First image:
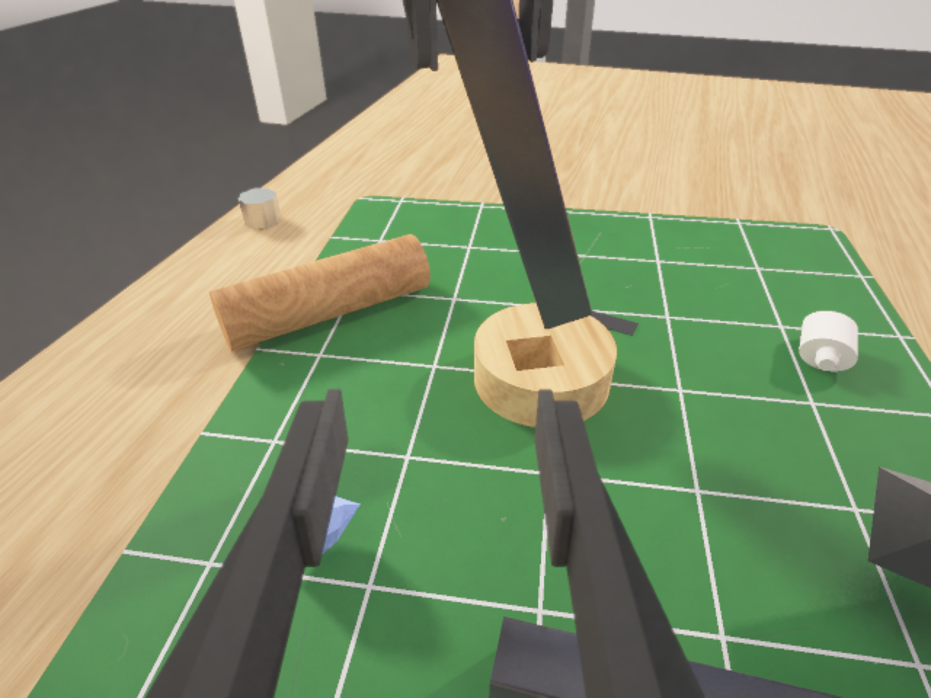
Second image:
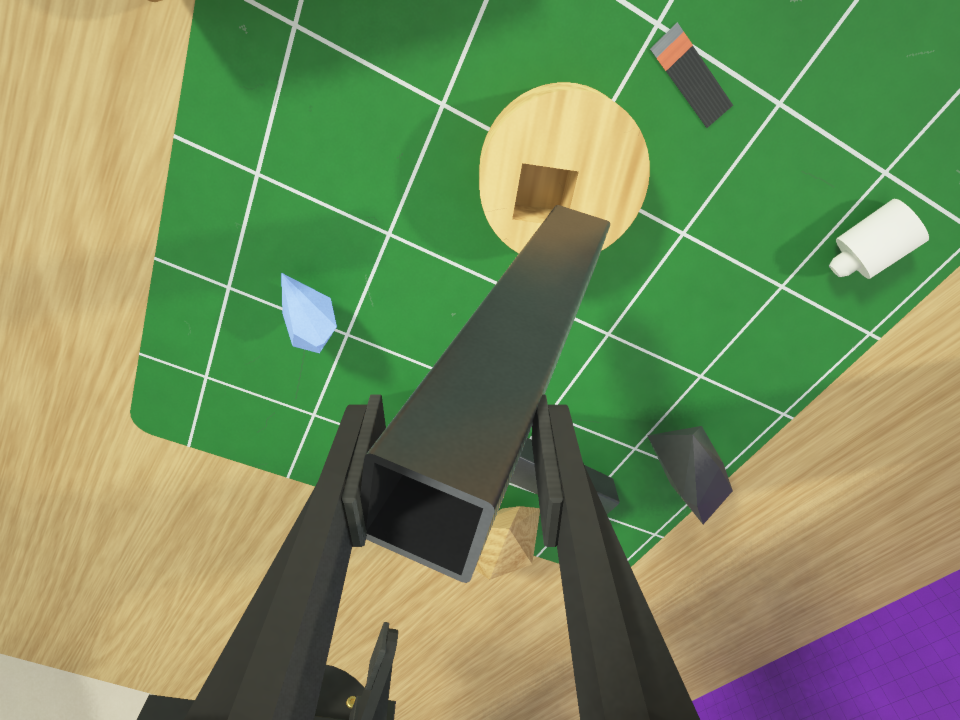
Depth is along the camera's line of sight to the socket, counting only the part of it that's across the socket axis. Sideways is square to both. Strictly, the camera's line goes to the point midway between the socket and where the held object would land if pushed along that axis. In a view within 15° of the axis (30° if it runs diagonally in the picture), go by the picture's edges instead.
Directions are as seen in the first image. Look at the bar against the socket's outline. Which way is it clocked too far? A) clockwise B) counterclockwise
A
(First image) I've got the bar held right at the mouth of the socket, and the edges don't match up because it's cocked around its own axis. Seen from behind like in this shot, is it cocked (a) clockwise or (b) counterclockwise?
a
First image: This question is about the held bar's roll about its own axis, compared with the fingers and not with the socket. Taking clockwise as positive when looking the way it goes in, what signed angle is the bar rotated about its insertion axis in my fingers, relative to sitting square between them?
12°
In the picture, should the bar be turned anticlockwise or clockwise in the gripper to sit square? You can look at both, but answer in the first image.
anticlockwise
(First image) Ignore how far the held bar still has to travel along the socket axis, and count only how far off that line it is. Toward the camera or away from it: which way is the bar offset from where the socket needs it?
Toward
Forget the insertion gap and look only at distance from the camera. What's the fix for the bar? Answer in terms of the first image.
Move it away from the camera.
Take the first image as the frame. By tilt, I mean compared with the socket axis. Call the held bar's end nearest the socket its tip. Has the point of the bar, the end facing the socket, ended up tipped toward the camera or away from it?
Away from it
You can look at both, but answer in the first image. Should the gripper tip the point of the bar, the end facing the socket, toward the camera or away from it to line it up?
Toward the camera
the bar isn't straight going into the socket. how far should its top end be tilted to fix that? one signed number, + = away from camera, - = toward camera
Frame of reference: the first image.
+7°
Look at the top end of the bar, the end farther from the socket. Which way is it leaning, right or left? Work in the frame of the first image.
Left
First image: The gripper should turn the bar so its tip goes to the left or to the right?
So the tip goes to the left.
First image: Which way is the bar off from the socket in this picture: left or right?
right
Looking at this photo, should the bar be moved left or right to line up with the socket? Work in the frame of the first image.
It should be moved left.
